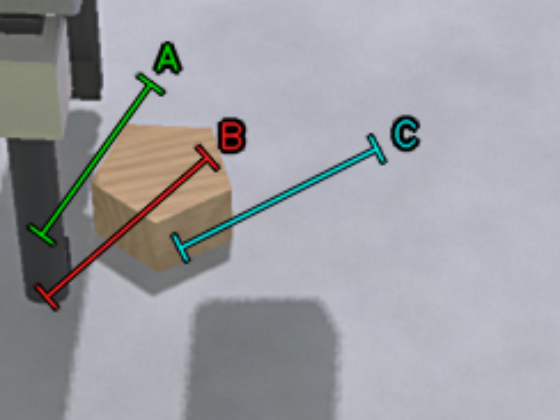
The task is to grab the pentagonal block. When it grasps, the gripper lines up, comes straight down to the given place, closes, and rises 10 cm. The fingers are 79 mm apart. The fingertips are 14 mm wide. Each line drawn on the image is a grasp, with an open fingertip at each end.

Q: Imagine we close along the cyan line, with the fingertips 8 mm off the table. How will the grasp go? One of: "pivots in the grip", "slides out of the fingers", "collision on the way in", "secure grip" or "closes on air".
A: collision on the way in
